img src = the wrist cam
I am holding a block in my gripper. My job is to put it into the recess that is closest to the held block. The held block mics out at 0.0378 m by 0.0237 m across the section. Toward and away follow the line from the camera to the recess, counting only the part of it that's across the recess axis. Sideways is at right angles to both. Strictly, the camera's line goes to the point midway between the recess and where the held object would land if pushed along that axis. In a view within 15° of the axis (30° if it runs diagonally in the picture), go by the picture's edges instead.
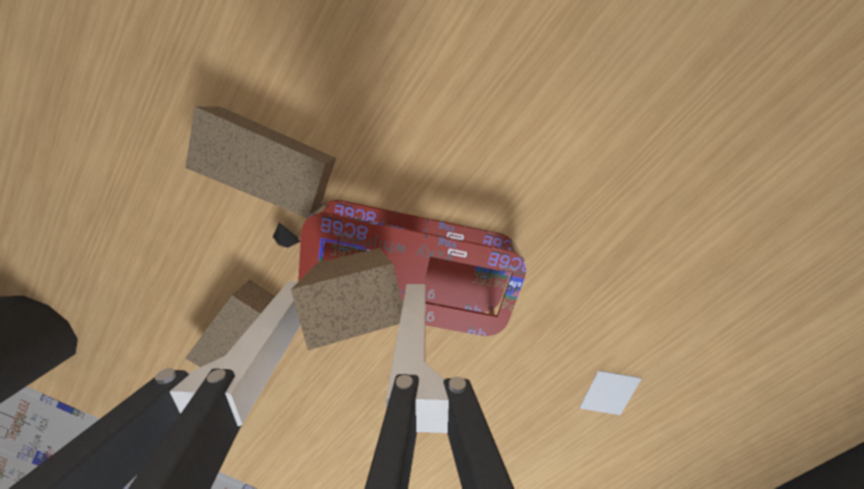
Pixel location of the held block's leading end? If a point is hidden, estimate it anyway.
(353, 274)

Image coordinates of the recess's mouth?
(351, 265)

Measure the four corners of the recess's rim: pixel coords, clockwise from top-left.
(323, 242), (384, 254), (378, 288), (319, 276)

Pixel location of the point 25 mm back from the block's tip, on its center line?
(352, 281)

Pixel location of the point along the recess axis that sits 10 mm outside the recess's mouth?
(347, 273)

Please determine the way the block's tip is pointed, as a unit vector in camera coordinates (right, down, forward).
[-0.22, -0.07, 0.97]

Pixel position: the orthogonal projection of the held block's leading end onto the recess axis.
(345, 278)

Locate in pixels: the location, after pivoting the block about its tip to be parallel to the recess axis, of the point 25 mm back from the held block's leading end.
(342, 296)

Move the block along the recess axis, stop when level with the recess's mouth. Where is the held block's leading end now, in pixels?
(359, 262)

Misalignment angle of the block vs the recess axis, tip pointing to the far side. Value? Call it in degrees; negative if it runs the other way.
23

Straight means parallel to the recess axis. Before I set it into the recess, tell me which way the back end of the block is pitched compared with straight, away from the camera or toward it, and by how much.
Toward the camera by 23°

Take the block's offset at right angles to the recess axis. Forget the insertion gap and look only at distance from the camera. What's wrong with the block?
Too close to the camera.

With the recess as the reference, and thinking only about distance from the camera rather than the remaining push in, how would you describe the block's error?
Closer to the camera than the target

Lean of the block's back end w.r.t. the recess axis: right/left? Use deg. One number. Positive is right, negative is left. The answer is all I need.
3

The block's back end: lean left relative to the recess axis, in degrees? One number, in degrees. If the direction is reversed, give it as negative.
-3

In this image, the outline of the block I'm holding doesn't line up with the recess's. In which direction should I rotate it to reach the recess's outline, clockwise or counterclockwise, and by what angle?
Clockwise, 23°.

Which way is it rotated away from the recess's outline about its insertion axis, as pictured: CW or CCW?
CCW

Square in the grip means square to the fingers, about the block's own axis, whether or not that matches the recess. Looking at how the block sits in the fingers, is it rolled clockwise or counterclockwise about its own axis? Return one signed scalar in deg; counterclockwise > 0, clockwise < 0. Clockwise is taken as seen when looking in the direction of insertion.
14
